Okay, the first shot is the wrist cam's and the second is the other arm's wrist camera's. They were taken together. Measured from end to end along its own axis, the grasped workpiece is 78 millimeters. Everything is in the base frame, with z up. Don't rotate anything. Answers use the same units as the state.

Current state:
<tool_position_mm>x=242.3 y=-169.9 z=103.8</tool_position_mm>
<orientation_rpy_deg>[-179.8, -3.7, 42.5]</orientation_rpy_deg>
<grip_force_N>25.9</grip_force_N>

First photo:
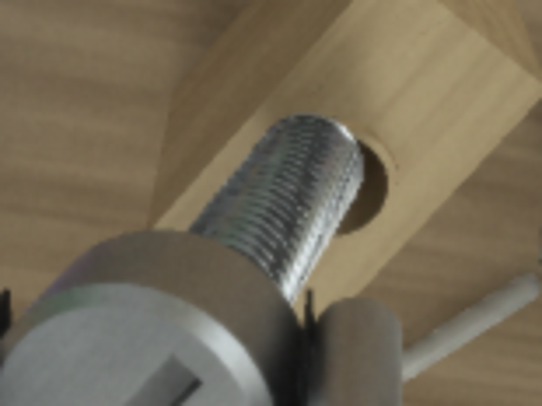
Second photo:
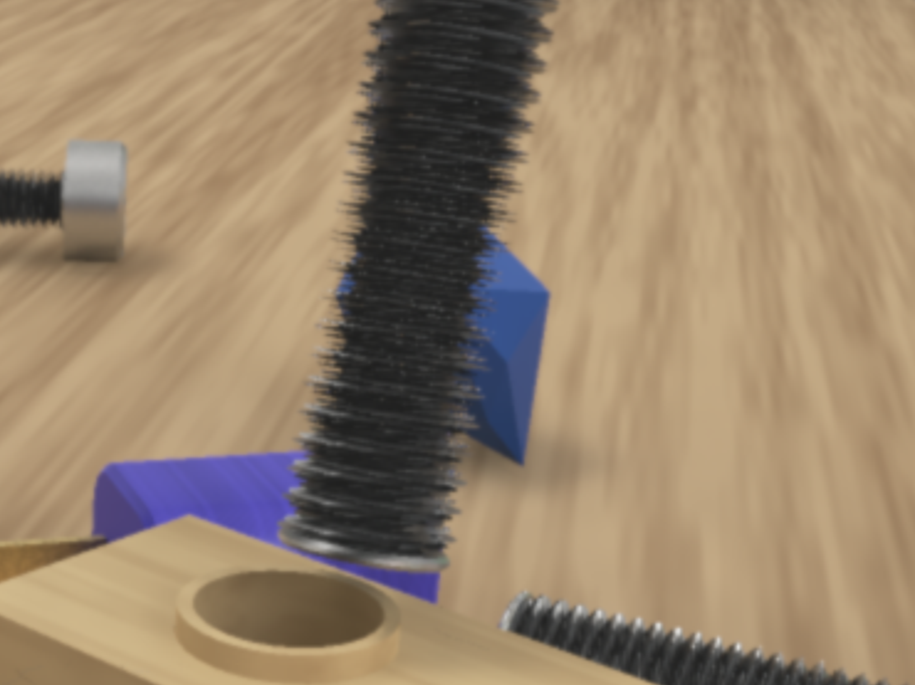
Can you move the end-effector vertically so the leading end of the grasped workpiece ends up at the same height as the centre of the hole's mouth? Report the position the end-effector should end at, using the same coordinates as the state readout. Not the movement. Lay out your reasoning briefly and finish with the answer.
Now at x=242.3 y=-169.9 z=103.8
Move by x=0.0 y=0.0 z=-4.3
x: 242.3 + 0.0 = 242.3
y: -169.9 + 0.0 = -169.9
z: 103.8 - 4.3 = 99.5
Answer: x=242.3 y=-169.9 z=99.5
